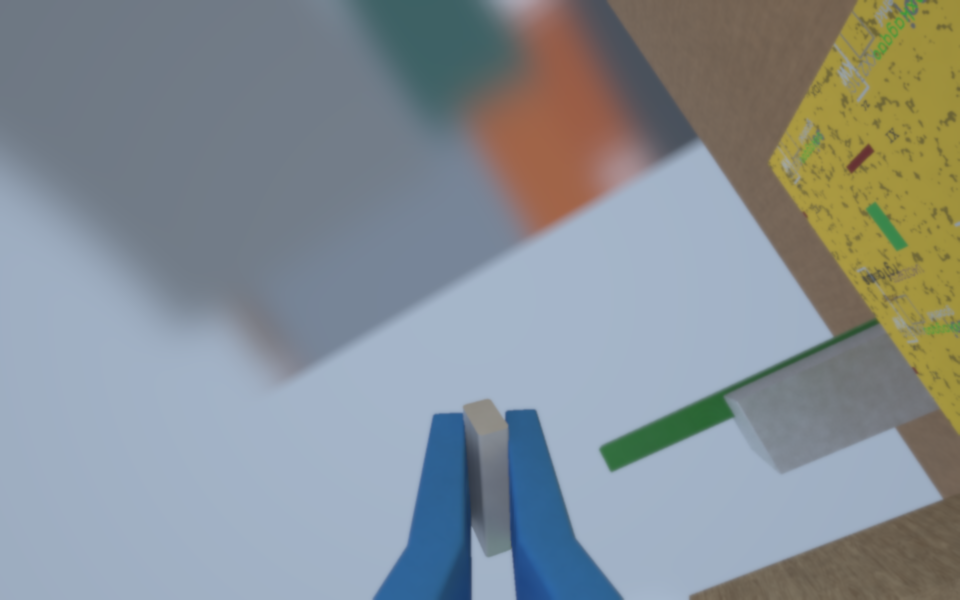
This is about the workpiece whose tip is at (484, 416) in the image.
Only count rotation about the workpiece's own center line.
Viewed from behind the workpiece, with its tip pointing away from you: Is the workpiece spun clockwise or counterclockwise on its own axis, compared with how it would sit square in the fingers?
clockwise
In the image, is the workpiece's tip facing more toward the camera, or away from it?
toward
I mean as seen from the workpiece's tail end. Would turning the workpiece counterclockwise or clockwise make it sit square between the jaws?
counterclockwise
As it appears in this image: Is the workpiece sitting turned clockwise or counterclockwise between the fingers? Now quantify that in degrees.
counterclockwise, 19.4°
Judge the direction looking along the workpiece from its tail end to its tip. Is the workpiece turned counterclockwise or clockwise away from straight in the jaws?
clockwise
